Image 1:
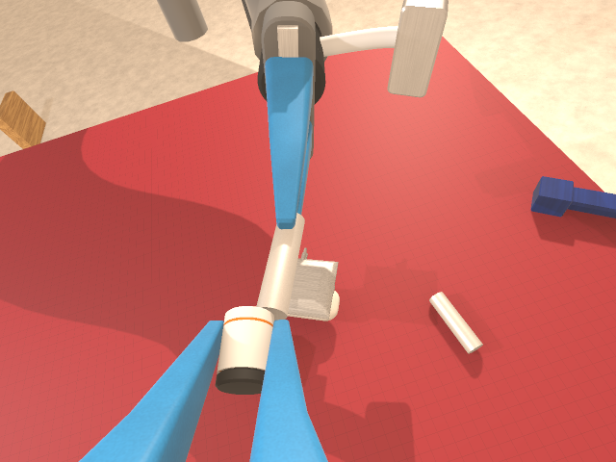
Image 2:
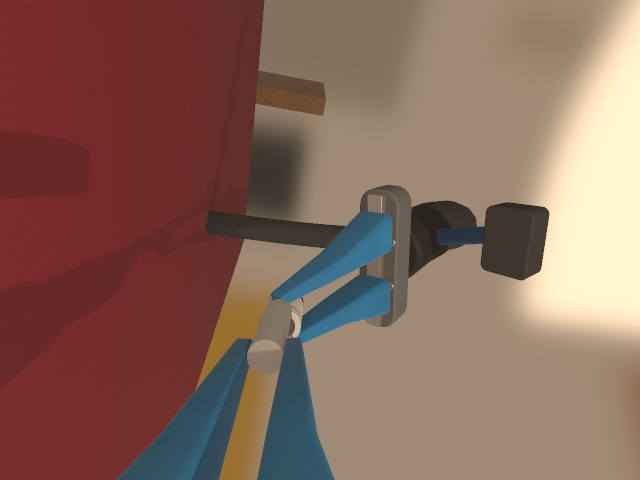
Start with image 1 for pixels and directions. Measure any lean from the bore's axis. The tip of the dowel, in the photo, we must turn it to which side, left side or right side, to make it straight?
right
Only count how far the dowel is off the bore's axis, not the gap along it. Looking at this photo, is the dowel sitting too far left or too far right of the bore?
It's sitting too far right.
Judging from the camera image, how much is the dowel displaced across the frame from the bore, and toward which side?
8.6 mm toward the right
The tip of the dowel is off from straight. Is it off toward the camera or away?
away
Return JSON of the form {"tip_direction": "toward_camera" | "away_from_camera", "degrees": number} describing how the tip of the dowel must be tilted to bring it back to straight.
{"tip_direction": "toward_camera", "degrees": 2.8}
